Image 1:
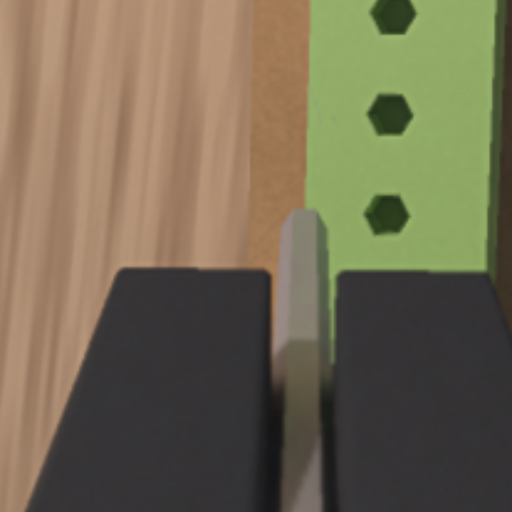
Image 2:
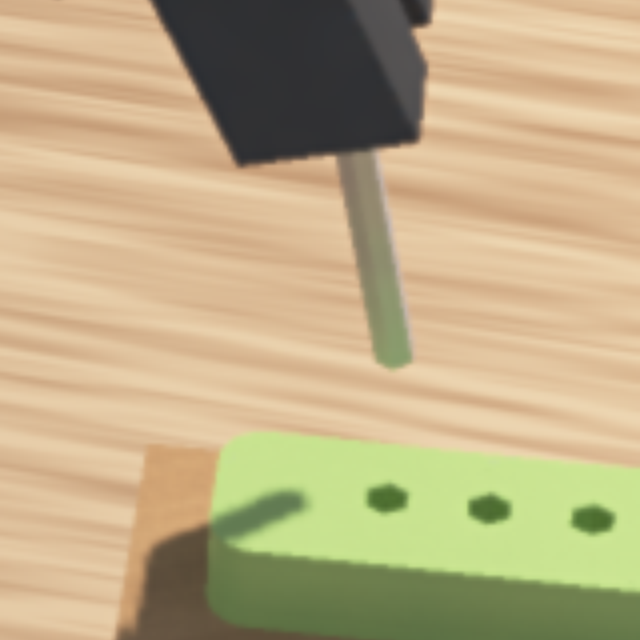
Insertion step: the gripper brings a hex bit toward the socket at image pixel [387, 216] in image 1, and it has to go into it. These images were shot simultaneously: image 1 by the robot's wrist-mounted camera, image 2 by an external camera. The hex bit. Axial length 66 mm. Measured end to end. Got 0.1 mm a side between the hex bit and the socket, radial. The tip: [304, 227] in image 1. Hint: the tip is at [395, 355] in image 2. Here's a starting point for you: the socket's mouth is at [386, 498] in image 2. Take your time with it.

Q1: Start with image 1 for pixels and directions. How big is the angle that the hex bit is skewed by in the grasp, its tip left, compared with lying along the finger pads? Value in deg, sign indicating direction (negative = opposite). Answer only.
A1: 0
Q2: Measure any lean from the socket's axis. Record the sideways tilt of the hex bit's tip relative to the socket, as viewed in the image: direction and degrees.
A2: Left, 12°
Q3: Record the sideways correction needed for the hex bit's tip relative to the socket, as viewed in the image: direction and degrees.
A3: Right, 12°
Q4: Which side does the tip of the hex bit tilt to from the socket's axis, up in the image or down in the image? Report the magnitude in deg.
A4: up, 9°
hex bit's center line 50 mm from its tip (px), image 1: [302, 442]
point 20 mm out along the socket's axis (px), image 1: [345, 236]
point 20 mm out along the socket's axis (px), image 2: [397, 324]
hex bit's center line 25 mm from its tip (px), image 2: [360, 173]
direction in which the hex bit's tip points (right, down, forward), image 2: [0.29, 0.65, 0.70]
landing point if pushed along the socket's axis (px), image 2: [388, 462]
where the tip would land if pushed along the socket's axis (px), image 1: [333, 216]
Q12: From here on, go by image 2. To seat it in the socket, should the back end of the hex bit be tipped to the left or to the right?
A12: right
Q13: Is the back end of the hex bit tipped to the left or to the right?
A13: left
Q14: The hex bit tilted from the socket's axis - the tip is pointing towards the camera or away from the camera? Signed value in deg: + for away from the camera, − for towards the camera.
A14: 12
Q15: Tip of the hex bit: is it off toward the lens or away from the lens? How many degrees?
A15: Away from the lens, 12°
